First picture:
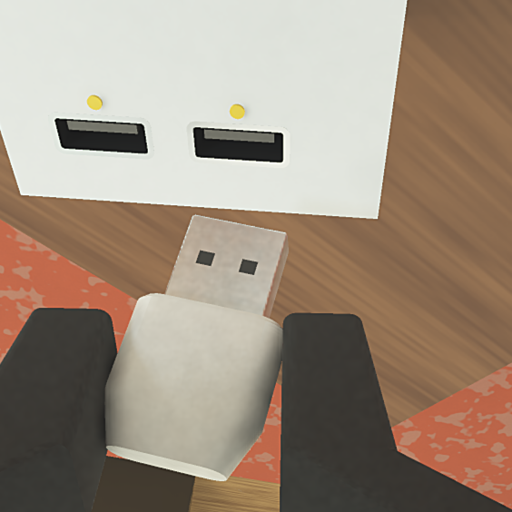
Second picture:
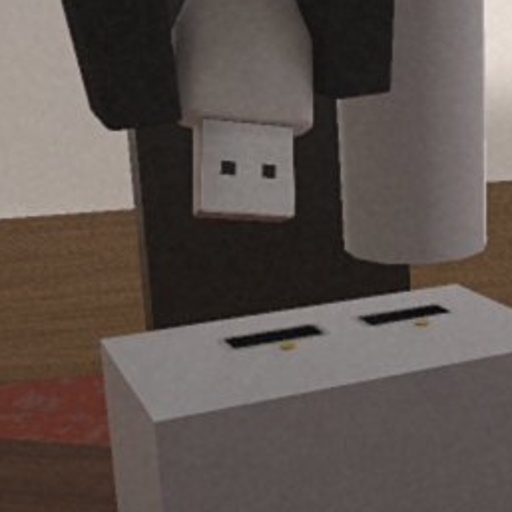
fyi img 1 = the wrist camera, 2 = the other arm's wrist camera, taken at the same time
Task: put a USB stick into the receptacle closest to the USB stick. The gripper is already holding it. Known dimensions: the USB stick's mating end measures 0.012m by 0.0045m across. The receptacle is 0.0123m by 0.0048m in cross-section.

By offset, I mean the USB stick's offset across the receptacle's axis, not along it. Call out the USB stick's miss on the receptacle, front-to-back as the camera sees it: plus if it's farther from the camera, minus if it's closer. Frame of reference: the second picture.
+1 mm

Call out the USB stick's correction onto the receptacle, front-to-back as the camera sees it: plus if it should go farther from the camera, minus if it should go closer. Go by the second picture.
-1 mm

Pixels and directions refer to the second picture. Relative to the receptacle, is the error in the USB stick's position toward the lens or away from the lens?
Away from the lens

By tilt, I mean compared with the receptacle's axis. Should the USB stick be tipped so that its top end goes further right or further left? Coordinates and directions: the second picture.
left

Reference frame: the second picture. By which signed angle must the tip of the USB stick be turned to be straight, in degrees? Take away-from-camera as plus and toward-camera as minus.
+20°

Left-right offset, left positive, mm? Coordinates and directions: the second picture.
3 mm

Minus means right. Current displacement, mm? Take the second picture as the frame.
3 mm
